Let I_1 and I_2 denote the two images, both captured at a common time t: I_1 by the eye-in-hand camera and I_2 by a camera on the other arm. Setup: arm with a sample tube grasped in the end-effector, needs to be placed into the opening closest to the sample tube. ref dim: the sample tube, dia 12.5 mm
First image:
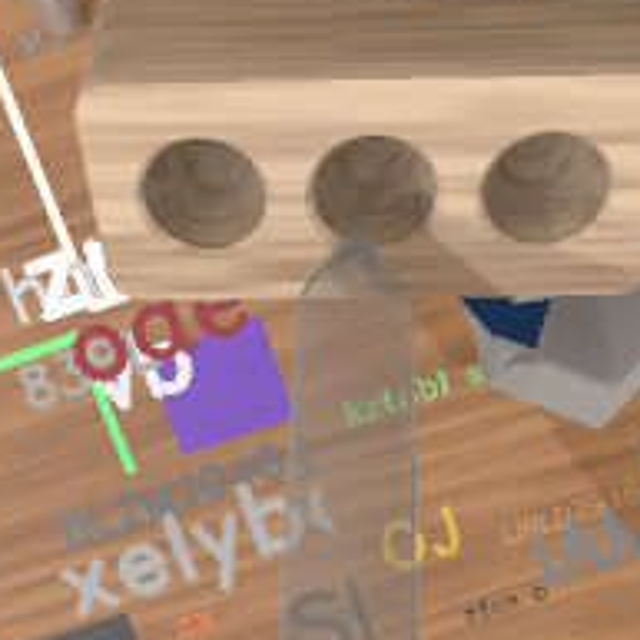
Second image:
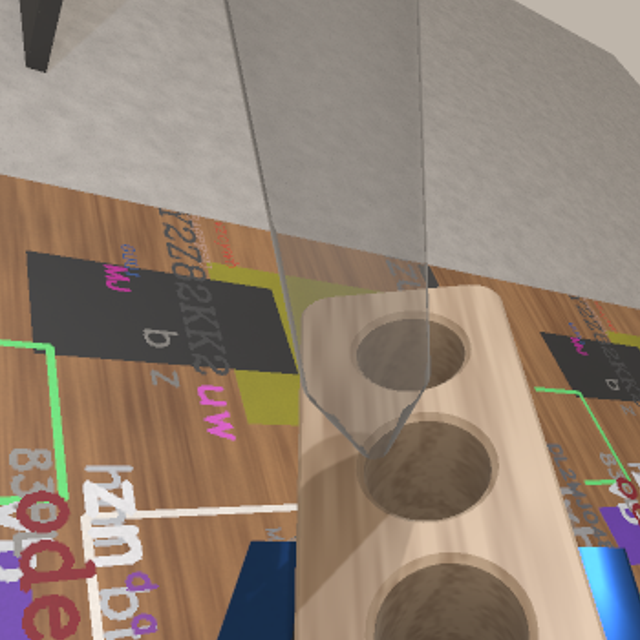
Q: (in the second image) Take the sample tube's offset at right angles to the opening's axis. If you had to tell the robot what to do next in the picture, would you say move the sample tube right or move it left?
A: I'd say move it right.
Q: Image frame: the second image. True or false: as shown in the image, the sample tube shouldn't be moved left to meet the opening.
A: True
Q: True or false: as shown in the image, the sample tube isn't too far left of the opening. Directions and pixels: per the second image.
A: False
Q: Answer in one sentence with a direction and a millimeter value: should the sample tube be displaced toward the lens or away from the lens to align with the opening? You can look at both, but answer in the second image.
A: It should be displaced 1.9 mm toward the lens.
